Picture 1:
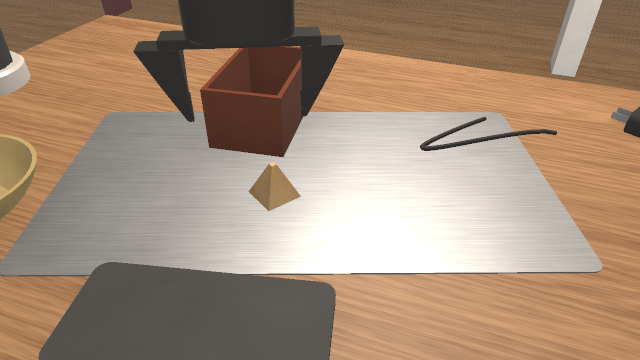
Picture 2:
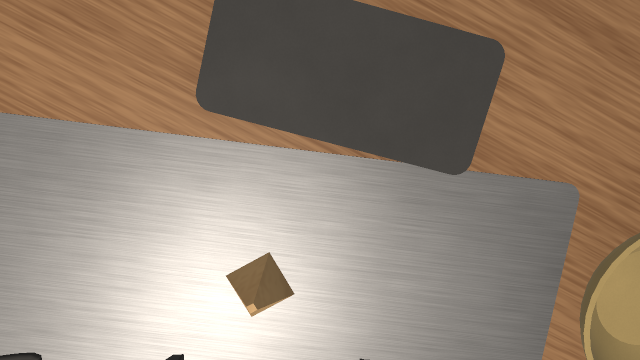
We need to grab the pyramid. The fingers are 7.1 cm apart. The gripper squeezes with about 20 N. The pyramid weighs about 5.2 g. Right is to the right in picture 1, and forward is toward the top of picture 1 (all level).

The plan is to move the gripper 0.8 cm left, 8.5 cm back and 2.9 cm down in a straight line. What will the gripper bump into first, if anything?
Nothing
